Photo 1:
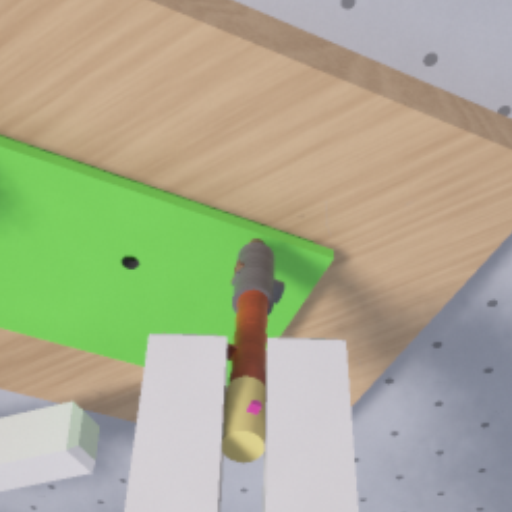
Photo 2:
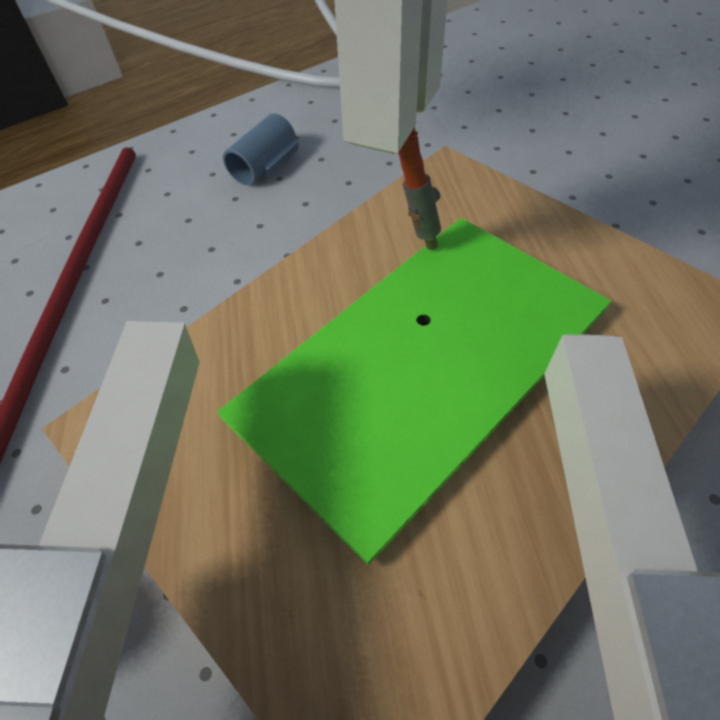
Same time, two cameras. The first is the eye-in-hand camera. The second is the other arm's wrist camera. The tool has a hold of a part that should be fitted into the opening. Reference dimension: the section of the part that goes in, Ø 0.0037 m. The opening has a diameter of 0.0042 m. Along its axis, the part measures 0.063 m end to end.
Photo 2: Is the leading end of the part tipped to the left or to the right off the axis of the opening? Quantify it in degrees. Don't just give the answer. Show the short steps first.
Leading end at [432, 246]
30 mm back along its center line: [411, 161]
If it were straight, that would be at [438, 162]
The difference has a component of 26.6 px to the left
At about 3.75 px/mm, that's 26.6 / 3.75 = 7.1 mm
Its back end leans asin(7.1 / 30) = 14° that way, so its leading end points to the right
Final answer: right, 14°

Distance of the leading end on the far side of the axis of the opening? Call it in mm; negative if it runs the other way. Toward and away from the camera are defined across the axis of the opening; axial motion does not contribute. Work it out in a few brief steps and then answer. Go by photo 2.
Photo 2: leading end at [432, 246], opening at [423, 320]
Photo 1: leading end at [256, 245], opening at [130, 262]
Let g be the gap along the axis, d the offset away from photo 2's camera, and s the offset to the right in photo 2
s ≈ 1.1 mm
In photo 2 it looks 23.0 mm out along the axis: 0.63 g + 0.77 d = 23.0
In photo 1 it looks -8.9 mm out along the axis: 0.69 g - 0.36 d + 0.62 s = -8.9
Solving: g = 1.2 mm, d = 28.9 mm
Final answer: 28.9

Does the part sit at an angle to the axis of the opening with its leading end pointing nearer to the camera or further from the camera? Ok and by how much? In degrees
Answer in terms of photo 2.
nearer, 3°

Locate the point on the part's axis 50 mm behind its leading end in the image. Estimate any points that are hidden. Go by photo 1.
[246, 392]

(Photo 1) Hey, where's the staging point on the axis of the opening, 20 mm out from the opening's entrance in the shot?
[118, 329]

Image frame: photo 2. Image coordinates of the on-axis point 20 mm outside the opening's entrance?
[426, 269]

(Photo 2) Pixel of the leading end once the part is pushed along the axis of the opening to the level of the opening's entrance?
[432, 248]

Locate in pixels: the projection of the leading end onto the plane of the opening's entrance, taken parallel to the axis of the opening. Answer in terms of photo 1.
[256, 242]

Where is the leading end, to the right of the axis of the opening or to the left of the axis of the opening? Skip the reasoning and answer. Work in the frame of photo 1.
right
